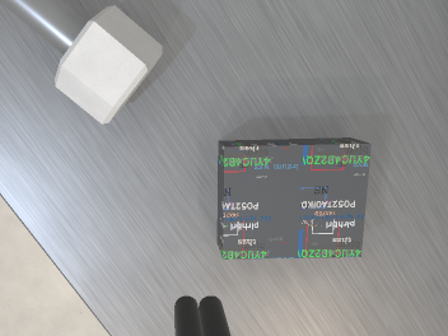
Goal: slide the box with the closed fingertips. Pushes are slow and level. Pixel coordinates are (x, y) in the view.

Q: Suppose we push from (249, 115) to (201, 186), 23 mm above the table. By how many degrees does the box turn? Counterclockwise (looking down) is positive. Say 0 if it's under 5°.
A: 26
